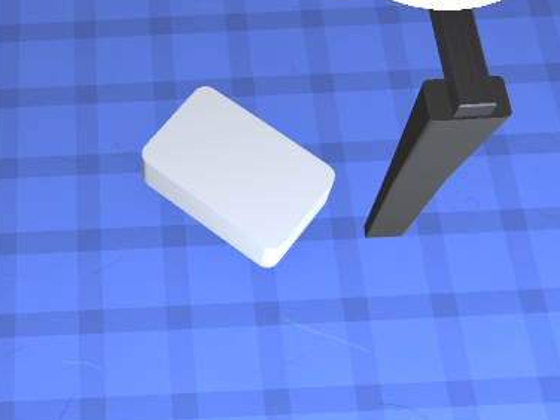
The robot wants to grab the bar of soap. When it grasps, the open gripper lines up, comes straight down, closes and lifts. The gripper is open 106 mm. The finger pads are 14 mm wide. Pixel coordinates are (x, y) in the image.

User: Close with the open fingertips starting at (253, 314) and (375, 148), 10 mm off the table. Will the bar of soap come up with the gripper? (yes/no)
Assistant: no
